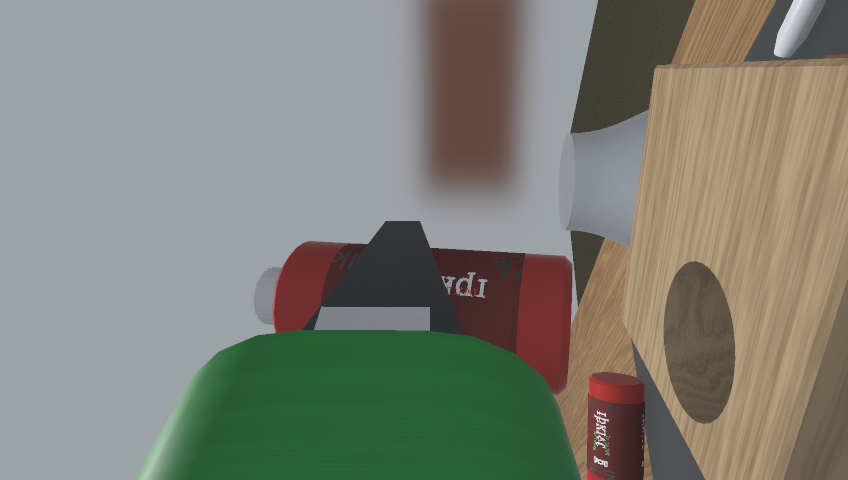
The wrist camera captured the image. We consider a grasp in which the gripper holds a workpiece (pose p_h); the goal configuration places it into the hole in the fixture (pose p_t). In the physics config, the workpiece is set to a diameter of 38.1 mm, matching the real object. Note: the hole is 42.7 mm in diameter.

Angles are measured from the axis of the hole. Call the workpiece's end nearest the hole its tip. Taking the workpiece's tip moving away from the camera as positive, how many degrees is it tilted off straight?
-8°
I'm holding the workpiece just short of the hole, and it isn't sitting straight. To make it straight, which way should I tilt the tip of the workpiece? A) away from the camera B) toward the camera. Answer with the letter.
A
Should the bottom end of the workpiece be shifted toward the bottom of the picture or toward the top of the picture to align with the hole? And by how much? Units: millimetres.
Down, 2 mm
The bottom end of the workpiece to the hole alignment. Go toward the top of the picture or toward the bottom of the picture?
Down
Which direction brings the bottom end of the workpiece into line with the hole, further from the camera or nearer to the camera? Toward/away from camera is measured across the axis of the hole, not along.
Further
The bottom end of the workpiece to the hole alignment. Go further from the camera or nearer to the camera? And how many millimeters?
Further, 3 mm
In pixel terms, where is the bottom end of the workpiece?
(568, 324)
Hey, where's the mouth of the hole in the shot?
(693, 339)
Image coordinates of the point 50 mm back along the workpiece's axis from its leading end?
(398, 308)
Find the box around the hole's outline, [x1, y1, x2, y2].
[663, 261, 735, 423]
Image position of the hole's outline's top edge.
(689, 262)
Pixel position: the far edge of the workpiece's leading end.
(567, 325)
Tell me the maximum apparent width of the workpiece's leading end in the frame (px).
125 px
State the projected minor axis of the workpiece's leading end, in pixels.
4 px
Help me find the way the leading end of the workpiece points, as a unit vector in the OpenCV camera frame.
[0.96, 0.05, -0.28]
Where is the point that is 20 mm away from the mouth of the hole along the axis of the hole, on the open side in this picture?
(616, 335)
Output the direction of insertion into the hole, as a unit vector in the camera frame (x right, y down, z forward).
[0.99, 0.03, -0.14]
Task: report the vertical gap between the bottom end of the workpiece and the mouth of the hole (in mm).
33 mm
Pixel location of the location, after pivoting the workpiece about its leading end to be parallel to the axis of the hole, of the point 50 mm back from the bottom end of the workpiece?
(391, 315)
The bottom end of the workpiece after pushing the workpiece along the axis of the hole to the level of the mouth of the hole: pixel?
(697, 331)
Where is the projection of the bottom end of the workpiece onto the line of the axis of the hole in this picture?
(567, 333)
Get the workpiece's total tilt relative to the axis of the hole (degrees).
9°
